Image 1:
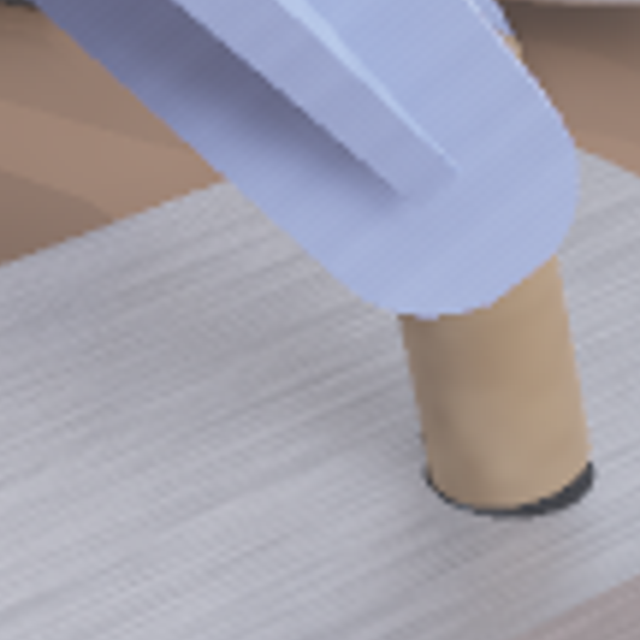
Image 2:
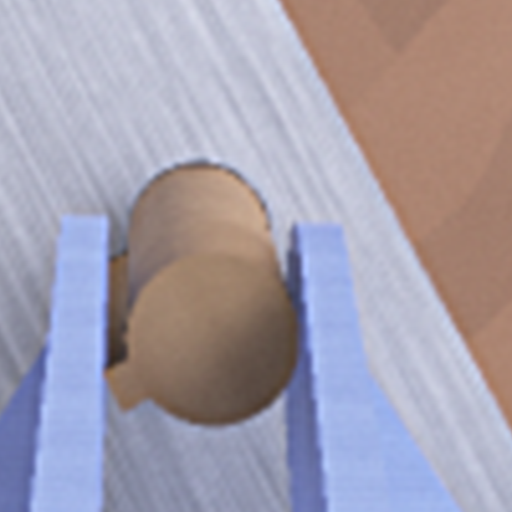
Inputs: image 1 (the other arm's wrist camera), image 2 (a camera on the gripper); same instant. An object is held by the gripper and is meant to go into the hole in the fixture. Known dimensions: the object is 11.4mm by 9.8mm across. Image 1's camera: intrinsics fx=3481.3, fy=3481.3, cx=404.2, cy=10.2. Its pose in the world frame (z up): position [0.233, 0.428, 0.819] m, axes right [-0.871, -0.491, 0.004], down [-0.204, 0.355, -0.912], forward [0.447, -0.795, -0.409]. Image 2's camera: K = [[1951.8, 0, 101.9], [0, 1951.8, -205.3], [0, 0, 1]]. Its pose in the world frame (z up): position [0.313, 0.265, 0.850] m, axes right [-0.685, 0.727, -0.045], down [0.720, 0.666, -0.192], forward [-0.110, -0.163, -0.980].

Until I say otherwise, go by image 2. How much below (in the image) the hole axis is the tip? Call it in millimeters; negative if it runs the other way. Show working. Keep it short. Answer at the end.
Tip at [198, 235], hole at [199, 235]
Gap along the axis ≈ 1.0 mm
Pushed straight in, it lands at [198, 234]
Its miss has a component of 0.7 px toward the top of the picture
Scale that way ≈ 14.43 px/mm
Offset = 0.7 / 14.43 = 0.0 mm
So: 0.0
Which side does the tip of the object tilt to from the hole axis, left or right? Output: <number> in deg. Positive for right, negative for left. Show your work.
Tip at [198, 235]
20 mm back along its center line: [208, 307]
If it were straight, that would be at [199, 244]
The difference has a component of 8.4 px right
At about 16.59 px/mm, that's 8.4 / 16.59 = 0.5 mm
Its back end leans asin(0.5 / 20) = 1° that way, so its tip points left
So: -1
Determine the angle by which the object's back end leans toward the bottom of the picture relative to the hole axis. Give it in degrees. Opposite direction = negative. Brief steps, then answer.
Tip at [198, 235]
20 mm back along its center line: [208, 307]
If it were straight, that would be at [199, 244]
The difference has a component of 63.0 px toward the bottom of the picture
At about 17.04 px/mm, that's 63.0 / 17.04 = 3.7 mm
Its back end leans asin(3.7 / 20) = 11° that way, so its tip points toward the top of the picture
So: 11
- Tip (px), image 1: [510, 457]
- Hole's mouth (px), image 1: [509, 472]
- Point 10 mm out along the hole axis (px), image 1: [512, 326]
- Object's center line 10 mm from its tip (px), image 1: [483, 319]
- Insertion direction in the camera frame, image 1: [0.00, 0.91, 0.41]
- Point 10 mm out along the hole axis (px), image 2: [199, 239]
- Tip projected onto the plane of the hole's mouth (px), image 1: [509, 471]
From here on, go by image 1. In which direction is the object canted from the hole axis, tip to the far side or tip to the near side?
Far side
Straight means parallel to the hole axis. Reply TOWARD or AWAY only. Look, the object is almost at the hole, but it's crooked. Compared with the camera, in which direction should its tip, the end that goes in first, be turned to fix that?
TOWARD
